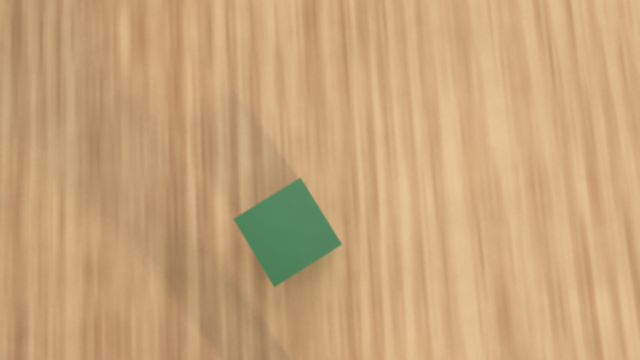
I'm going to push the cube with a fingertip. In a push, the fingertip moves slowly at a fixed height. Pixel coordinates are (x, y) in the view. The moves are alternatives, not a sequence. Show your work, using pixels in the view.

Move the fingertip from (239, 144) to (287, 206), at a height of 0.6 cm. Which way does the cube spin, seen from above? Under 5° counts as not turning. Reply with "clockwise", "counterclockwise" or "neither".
Center of mass: (290, 231)
Looking along the push, its line passes 0.5 cm left of the center of mass.
Pushing on the left turns it clockwise.
Answer: clockwise

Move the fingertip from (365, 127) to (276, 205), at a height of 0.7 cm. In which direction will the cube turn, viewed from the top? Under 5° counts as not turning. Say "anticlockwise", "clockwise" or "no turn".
Center of mass: (290, 231)
Looking along the push, its line passes 1.2 cm right of the center of mass.
Pushing on the right turns it counterclockwise.
Answer: anticlockwise

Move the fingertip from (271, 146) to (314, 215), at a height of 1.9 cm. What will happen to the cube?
Center of mass: (290, 231)
Looking along the push, its line passes 1.1 cm left of the center of mass.
Pushing on the left turns it clockwise.
Answer: It slides, and turns clockwise by about 45° (seen from above).

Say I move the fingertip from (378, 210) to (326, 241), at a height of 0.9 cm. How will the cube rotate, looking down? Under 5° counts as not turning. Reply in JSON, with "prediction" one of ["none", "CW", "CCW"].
Center of mass: (290, 231)
Looking along the push, its line passes 1.1 cm left of the center of mass.
Pushing on the left turns it clockwise.
Answer: {"prediction": "CW"}

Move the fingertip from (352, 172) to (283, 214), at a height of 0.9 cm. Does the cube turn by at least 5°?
Center of mass: (290, 231)
Looking along the push, its line passes 0.7 cm right of the center of mass.
Pushing on the right turns it counterclockwise.
Answer: Yes.

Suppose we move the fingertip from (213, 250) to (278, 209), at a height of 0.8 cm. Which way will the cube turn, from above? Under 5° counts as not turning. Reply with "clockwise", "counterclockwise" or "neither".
Center of mass: (290, 231)
Looking along the push, its line passes 1.0 cm left of the center of mass.
Pushing on the left turns it clockwise.
Answer: clockwise
